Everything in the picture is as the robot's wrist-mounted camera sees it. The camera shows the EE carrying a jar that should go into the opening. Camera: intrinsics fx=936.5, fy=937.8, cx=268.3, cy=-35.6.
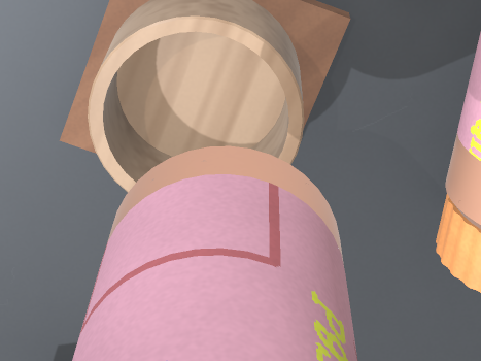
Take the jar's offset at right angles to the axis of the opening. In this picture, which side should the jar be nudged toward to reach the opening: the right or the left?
It should be nudged toward the left.
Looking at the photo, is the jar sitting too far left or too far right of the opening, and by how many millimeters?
Too far right, 7 mm
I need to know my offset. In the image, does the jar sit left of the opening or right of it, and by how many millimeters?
Right of it, 7 mm
